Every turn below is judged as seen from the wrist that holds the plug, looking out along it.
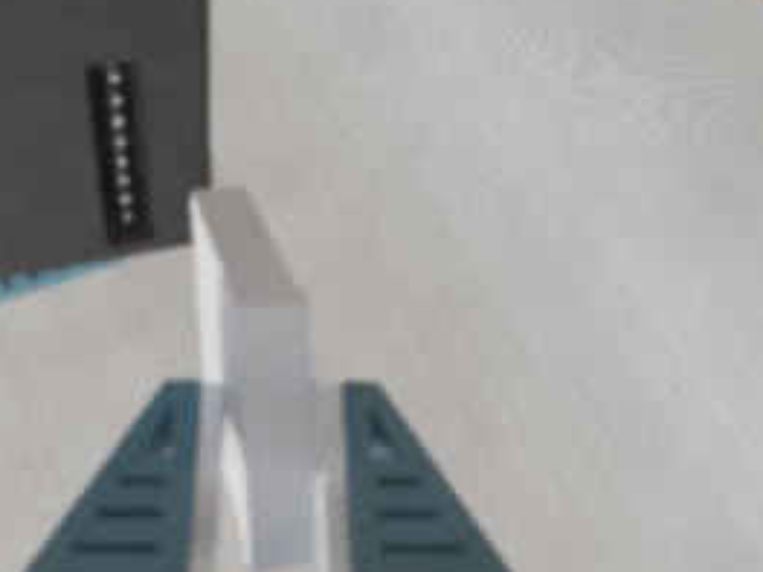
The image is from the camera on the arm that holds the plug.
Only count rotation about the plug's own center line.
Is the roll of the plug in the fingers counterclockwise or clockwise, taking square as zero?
Counterclockwise
